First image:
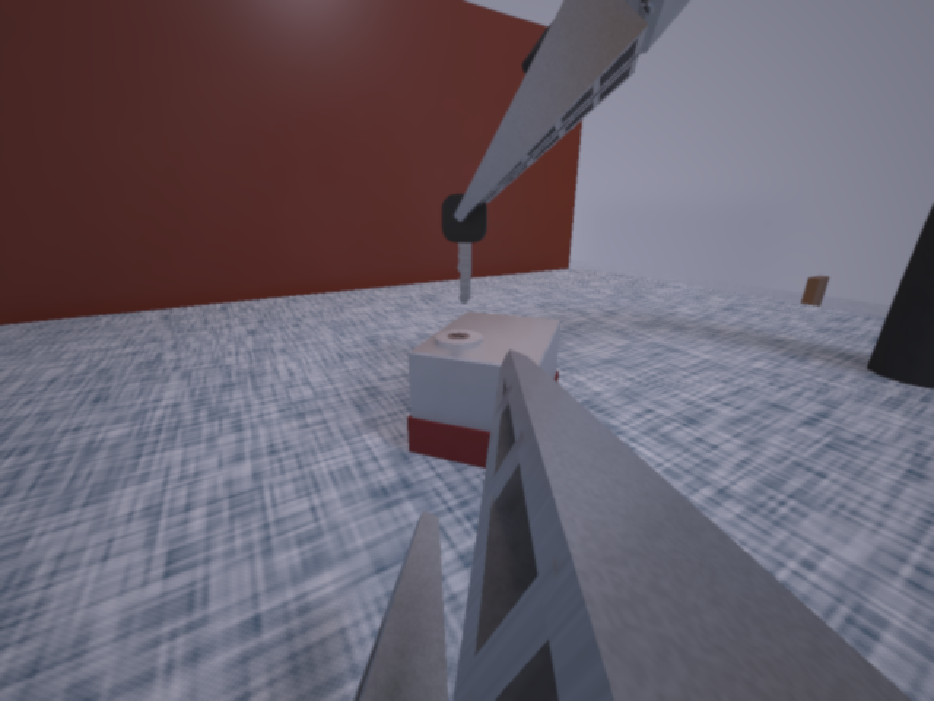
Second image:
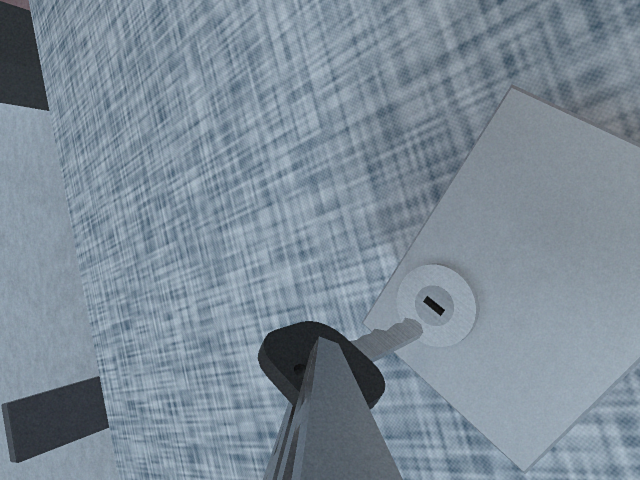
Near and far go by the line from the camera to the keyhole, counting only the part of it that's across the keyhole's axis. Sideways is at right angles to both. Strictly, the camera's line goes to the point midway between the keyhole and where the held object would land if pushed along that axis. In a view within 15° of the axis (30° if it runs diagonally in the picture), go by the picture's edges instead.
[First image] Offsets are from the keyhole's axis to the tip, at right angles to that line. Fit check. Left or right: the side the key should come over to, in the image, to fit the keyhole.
Left
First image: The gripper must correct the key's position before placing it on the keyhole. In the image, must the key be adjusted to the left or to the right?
To the left
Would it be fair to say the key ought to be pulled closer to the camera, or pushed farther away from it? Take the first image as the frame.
pushed
